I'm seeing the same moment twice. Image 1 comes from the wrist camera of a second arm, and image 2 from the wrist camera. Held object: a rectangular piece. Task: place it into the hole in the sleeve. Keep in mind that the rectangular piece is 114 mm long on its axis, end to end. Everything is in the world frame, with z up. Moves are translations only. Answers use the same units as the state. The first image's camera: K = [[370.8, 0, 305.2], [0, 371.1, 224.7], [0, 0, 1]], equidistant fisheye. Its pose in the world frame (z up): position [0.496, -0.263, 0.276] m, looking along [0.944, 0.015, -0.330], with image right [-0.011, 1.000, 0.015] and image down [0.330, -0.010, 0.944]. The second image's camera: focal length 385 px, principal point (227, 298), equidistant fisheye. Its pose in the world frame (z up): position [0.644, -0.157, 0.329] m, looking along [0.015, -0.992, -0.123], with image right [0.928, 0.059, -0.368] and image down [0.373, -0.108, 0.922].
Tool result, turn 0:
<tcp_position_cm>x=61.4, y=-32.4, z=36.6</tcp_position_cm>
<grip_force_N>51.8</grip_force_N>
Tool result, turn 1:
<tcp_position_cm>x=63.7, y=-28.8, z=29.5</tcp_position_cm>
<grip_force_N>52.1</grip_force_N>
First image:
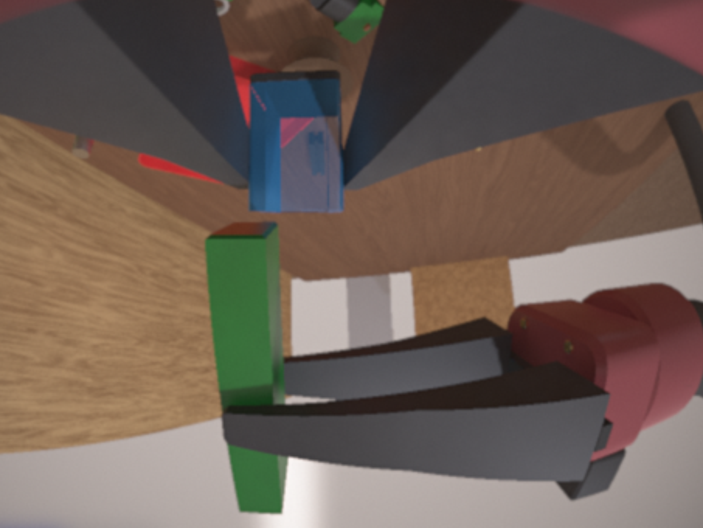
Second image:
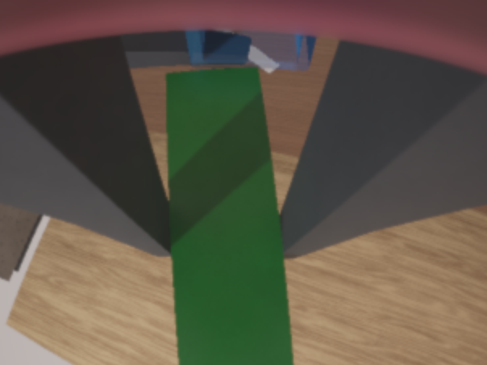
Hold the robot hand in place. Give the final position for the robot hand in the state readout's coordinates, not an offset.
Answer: x=63.7, y=-28.8, z=29.5
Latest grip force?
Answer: 52.1 N
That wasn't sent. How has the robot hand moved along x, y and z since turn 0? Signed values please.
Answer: x=2.3, y=3.6, z=-7.1
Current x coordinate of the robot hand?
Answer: 63.7 cm
